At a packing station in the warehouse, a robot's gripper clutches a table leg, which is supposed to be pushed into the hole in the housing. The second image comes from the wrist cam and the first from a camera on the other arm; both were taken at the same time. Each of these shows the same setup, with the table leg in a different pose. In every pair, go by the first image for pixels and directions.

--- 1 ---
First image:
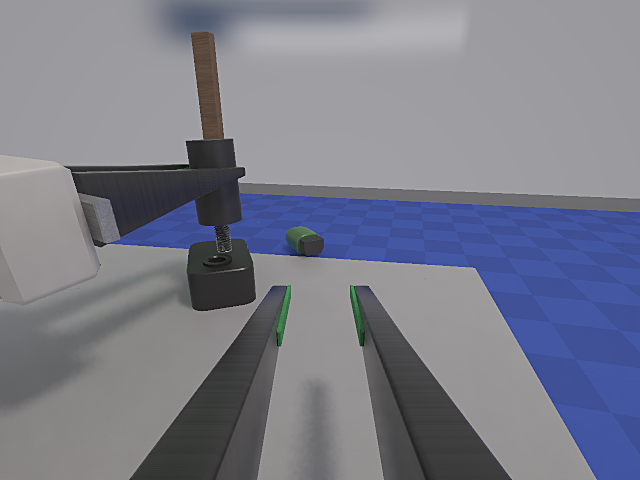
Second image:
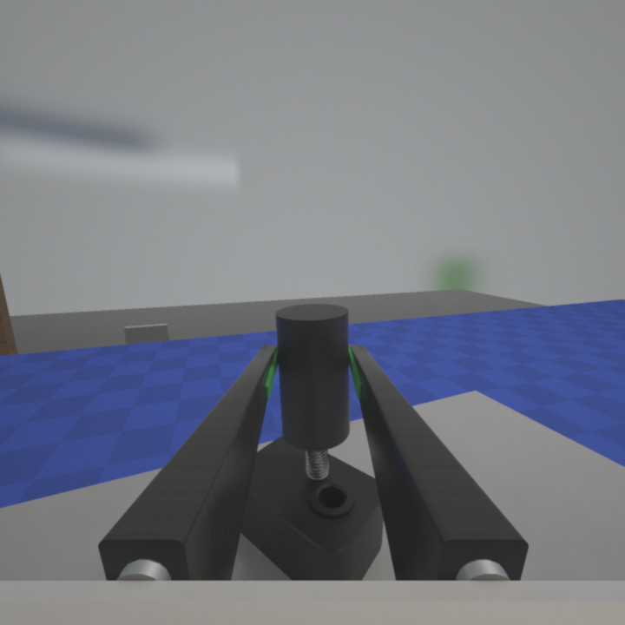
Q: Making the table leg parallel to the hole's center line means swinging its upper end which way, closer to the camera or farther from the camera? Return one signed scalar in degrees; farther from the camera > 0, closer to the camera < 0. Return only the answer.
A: -1.5
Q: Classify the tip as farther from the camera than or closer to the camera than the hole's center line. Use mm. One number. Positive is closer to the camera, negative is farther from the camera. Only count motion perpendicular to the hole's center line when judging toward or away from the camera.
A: -11.6
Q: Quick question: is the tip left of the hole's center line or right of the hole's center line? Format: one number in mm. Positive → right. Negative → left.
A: +5.3
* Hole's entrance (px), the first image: [217, 258]
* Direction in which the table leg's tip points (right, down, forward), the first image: [0.04, 0.94, 0.33]

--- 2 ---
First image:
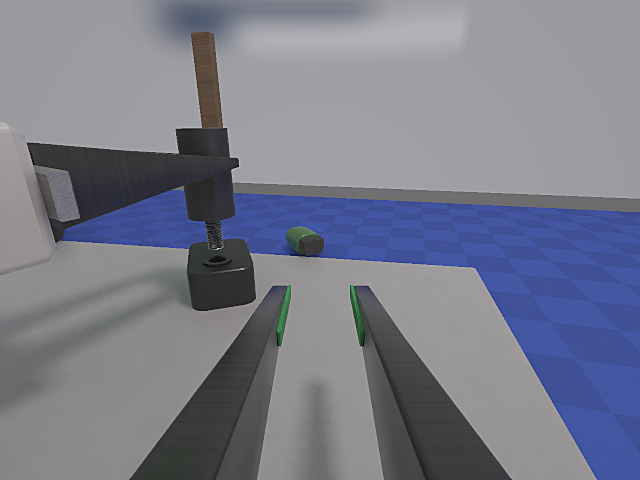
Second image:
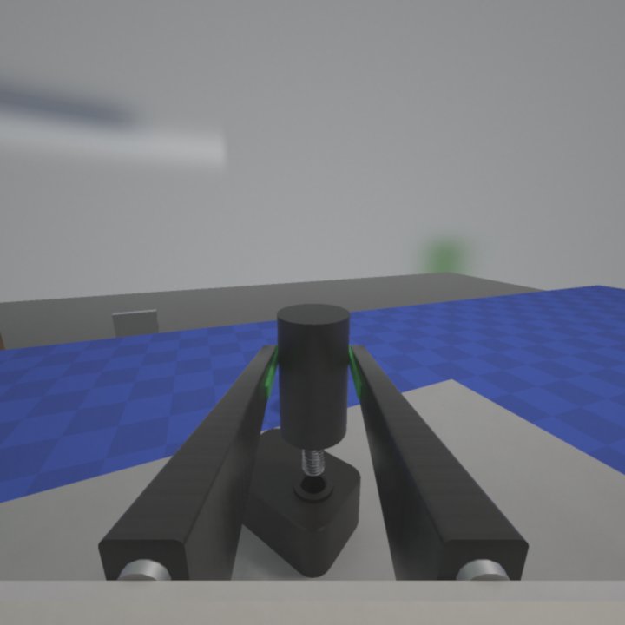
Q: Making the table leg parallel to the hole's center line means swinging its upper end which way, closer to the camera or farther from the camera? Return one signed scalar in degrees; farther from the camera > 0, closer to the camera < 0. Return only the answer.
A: 0.0
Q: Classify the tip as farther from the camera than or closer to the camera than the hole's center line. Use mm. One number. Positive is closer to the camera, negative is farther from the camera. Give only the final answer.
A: 0.0
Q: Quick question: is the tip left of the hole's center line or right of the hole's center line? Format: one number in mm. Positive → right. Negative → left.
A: 0.0
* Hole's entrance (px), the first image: [217, 258]
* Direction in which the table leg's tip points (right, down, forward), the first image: [0.01, 0.94, 0.34]

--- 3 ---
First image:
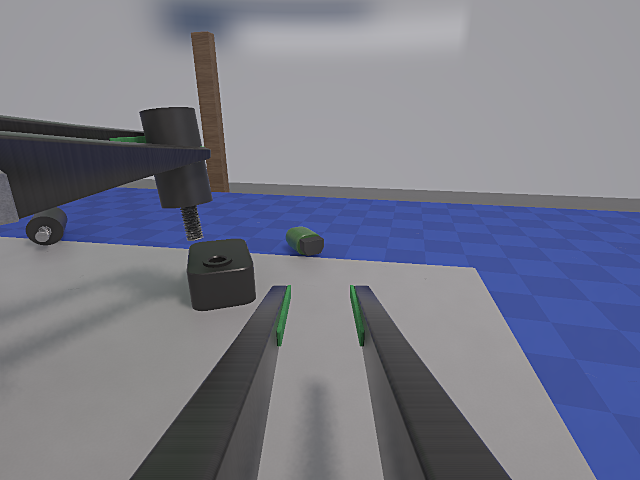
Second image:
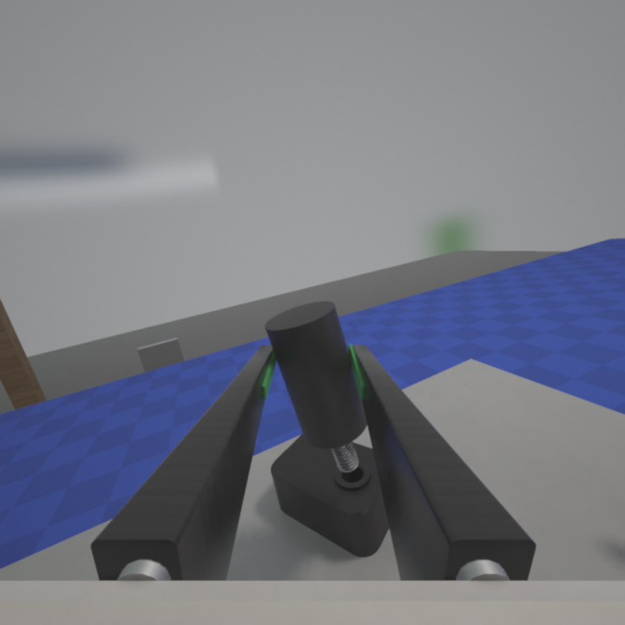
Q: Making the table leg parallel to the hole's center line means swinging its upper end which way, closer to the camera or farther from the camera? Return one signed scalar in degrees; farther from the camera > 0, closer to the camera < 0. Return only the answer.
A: -5.1
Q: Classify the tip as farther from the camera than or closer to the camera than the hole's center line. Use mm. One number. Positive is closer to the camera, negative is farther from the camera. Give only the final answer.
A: +7.0
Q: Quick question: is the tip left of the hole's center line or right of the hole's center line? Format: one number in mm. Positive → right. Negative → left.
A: -11.4
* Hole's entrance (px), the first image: [217, 258]
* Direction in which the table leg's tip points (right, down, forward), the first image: [0.10, 0.95, 0.29]

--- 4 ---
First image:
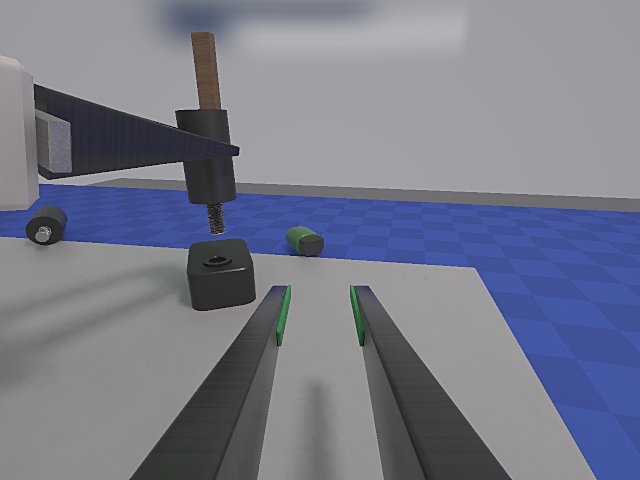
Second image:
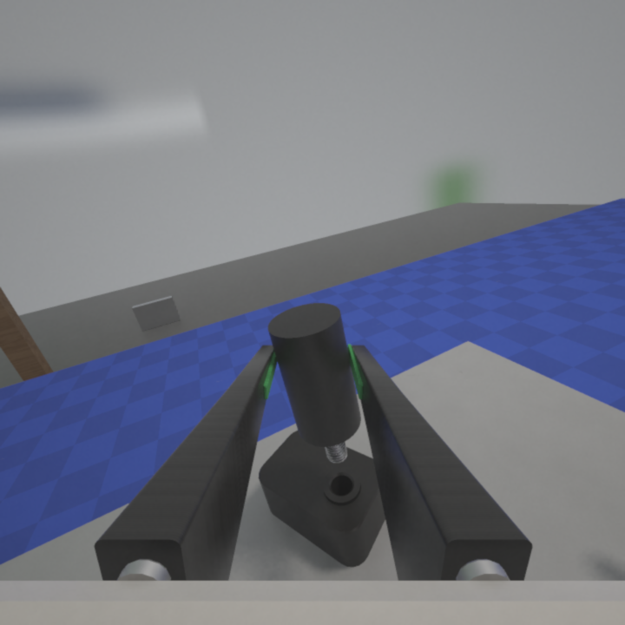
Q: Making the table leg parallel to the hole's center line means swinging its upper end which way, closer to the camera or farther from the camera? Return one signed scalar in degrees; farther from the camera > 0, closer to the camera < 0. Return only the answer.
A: -1.5
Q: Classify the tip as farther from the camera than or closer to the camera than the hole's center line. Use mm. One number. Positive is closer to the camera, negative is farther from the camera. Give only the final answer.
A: -0.7
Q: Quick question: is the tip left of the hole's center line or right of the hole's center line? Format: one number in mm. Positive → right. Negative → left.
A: +2.1
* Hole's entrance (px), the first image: [217, 258]
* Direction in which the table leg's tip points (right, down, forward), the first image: [0.03, 0.94, 0.33]

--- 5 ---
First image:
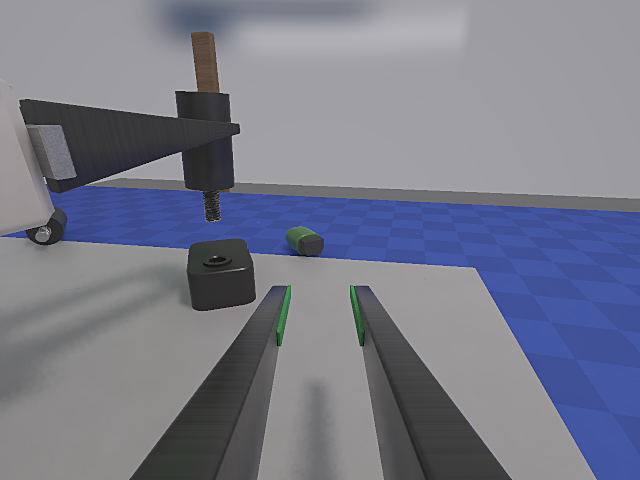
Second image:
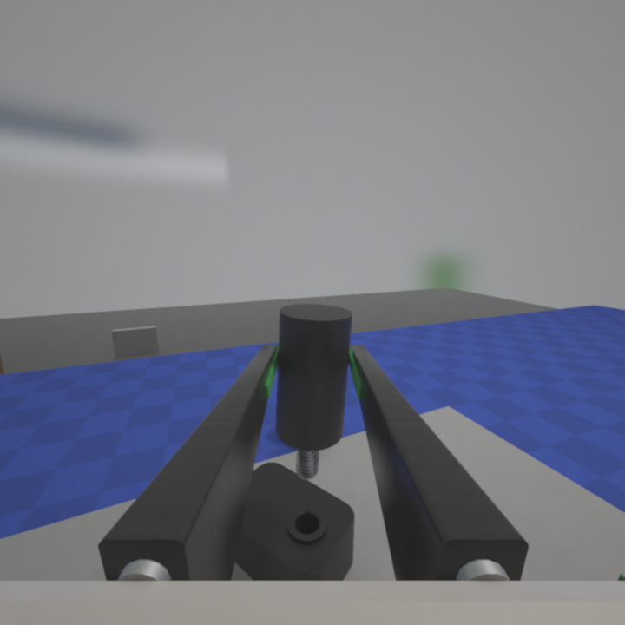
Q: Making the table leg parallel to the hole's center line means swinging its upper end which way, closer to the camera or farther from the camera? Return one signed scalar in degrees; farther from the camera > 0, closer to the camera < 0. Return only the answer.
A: +2.4
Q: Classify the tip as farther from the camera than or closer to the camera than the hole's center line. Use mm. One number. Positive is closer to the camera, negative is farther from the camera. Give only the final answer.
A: -0.2
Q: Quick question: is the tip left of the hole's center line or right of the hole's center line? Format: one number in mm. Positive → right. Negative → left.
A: +0.3
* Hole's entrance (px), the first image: [217, 258]
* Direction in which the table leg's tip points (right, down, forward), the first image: [-0.04, 0.93, 0.37]
